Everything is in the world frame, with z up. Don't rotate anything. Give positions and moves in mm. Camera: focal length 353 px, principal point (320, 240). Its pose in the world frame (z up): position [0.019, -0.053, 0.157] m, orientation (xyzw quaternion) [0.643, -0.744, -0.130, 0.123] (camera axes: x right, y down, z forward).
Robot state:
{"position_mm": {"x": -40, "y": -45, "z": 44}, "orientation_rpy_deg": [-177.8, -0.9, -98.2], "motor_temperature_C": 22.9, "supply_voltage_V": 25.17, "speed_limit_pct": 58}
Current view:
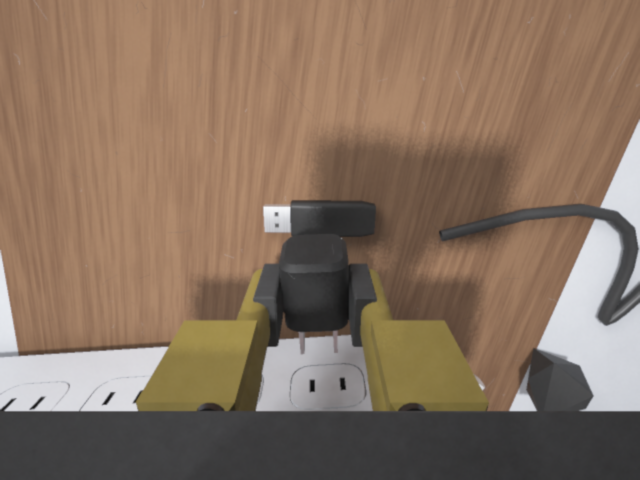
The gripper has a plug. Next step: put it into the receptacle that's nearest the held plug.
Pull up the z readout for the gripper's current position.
44
